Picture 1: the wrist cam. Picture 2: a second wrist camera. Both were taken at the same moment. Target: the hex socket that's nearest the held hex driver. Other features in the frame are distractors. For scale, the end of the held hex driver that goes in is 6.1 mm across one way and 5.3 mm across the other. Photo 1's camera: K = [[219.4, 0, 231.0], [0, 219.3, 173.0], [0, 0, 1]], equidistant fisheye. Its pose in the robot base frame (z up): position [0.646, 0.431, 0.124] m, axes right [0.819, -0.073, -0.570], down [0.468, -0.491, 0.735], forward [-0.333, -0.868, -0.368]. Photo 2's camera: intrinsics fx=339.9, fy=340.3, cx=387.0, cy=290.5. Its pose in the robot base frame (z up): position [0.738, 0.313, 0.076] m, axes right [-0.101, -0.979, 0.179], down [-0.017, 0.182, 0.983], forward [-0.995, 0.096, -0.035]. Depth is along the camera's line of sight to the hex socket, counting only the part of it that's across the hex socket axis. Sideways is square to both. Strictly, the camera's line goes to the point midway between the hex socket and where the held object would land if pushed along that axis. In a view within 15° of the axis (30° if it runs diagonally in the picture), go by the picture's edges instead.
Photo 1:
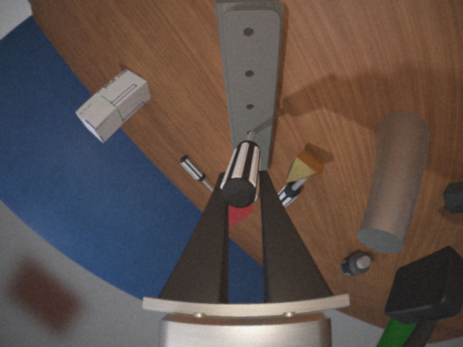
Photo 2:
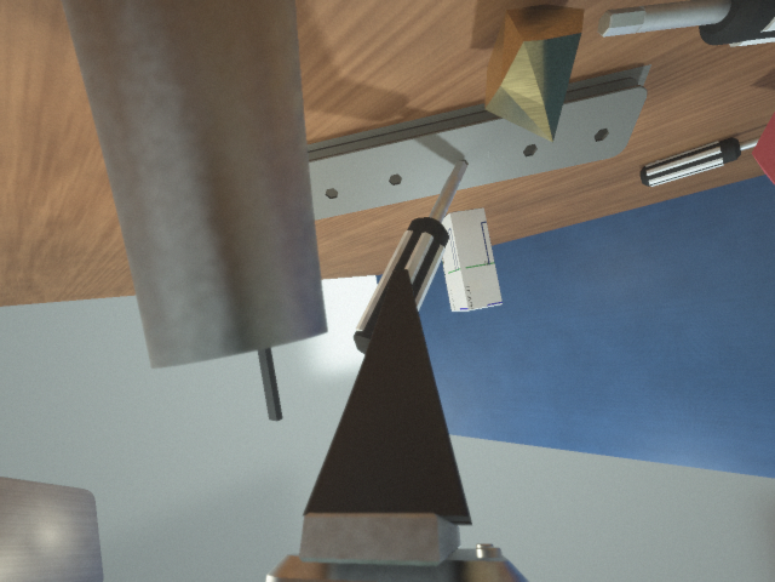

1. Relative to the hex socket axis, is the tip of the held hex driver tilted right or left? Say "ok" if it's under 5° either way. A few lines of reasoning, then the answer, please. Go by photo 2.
Tip at (461, 164)
50 mm back along its center line: (419, 252)
If it were straight, that would be at (491, 244)
The difference has a component of 70.8 px left
At about 2.65 px/mm, that's 70.8 / 2.65 = 26.7 mm
Its rear end leans asin(26.7 / 50) = 32° that way, so its tip points right
=> Right
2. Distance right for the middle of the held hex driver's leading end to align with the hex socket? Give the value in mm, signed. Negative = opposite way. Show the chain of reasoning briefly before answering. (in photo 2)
Tip at (461, 164), hex socket at (461, 165)
Gap along the axis ≈ 1.5 mm
Pushed straight in, it lands at (460, 163)
Its miss has a component of 0.1 px left
Scale that way ≈ 2.31 px/mm
Offset = 0.1 / 2.31 = 0.0 mm
=> 0.0
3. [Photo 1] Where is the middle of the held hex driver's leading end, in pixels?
(252, 133)
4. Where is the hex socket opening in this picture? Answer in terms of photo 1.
(250, 132)
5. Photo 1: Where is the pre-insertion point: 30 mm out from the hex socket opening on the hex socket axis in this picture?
(252, 161)
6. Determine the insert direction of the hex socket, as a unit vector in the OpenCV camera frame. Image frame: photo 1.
[0.00, -0.87, 0.49]
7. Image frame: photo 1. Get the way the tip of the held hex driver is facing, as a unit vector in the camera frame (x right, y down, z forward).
[0.16, -0.48, 0.86]
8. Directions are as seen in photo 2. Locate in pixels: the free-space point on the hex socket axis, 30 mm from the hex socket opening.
(477, 208)
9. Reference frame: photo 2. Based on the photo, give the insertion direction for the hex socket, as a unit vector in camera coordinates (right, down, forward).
[-0.09, -0.80, 0.59]
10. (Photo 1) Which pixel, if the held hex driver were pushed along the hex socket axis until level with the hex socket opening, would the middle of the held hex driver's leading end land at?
(252, 132)
